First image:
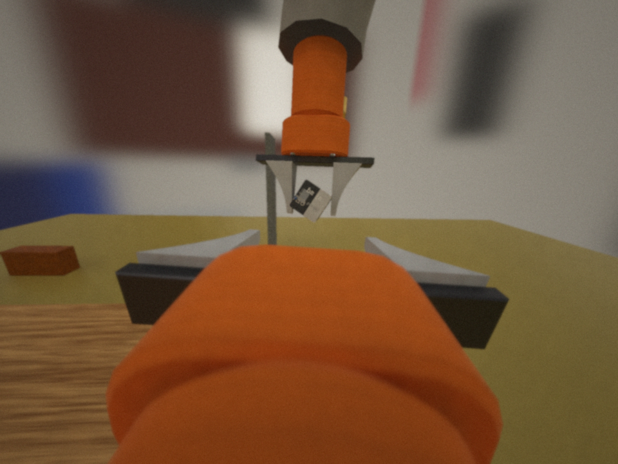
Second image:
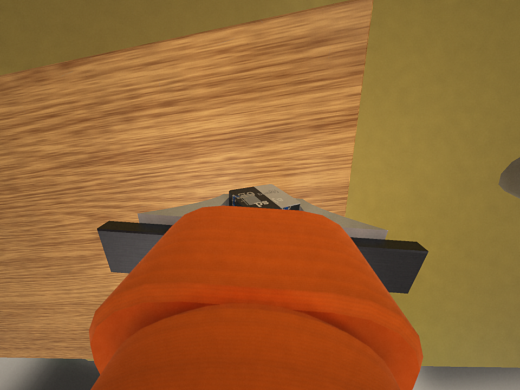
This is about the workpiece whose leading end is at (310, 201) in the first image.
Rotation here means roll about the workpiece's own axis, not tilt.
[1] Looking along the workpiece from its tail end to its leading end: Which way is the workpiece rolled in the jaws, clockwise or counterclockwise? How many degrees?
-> 31° counterclockwise

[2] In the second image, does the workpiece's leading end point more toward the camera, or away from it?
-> away

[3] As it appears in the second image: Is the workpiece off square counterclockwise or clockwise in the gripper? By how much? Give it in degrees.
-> 31° counterclockwise

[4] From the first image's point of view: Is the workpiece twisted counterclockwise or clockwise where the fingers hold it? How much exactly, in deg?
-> 31° clockwise

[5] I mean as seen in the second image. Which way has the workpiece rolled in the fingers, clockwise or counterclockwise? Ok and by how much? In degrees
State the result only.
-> 31° counterclockwise
